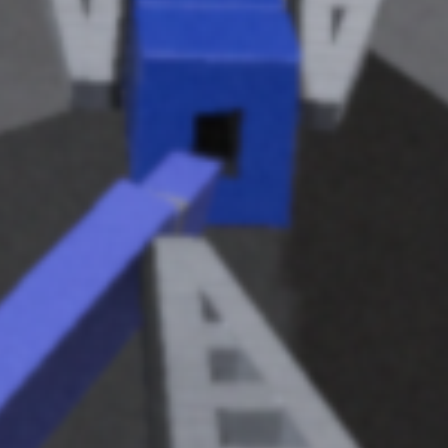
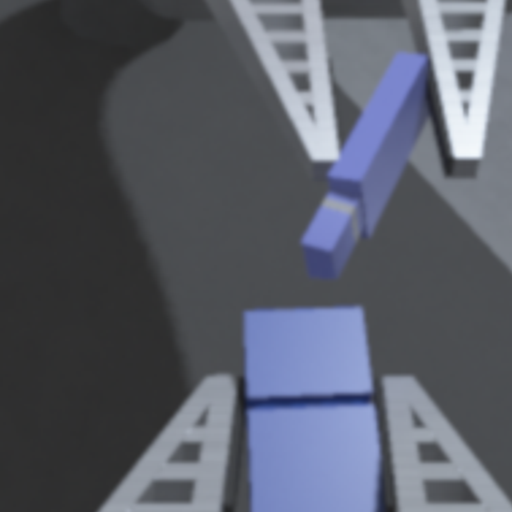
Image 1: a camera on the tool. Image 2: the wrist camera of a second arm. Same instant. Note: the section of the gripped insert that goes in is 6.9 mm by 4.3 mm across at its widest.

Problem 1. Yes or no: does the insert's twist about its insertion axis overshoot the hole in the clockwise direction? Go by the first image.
Yes

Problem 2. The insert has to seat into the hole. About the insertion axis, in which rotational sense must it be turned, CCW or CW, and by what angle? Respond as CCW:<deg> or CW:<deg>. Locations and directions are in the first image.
CCW:11

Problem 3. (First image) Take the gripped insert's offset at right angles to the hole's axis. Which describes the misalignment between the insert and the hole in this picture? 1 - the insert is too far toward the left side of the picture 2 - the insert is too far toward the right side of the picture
1

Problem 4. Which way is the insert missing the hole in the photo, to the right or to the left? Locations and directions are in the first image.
It's missing it to the left.

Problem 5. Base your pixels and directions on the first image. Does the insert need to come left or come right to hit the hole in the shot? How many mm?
Right, 2.9 mm

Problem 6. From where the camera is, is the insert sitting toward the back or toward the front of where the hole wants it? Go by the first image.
front

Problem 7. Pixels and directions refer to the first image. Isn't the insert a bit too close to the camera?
Yes

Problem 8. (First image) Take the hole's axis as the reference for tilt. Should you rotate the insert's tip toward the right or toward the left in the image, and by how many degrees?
Toward the left, 26°

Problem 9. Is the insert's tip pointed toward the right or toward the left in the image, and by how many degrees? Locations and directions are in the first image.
Toward the right, 26°

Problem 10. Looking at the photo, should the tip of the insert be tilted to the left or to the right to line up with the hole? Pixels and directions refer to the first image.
To the left.
